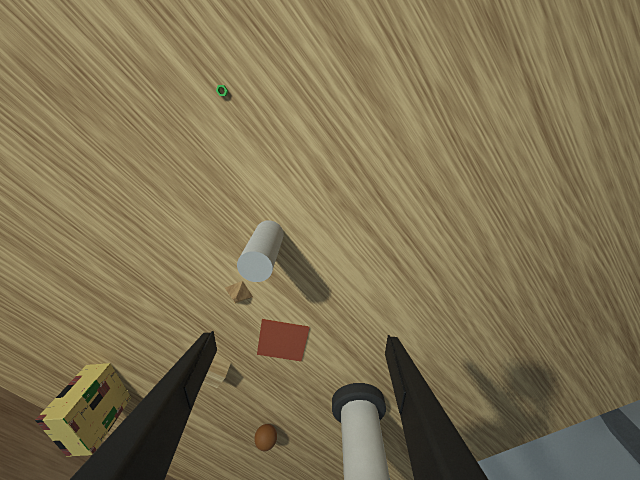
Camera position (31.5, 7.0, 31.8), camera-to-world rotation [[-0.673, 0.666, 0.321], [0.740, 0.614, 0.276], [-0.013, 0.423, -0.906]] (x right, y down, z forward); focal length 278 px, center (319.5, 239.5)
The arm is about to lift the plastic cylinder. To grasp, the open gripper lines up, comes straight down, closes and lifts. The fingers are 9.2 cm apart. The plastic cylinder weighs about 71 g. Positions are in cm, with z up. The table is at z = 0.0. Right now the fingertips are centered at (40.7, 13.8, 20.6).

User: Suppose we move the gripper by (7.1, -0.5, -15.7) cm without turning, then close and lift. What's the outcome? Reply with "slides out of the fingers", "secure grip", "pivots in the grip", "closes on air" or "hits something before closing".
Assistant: slides out of the fingers

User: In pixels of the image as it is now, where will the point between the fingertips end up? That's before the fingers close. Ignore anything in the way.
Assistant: (266, 269)

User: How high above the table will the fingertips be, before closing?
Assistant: 4.9 cm
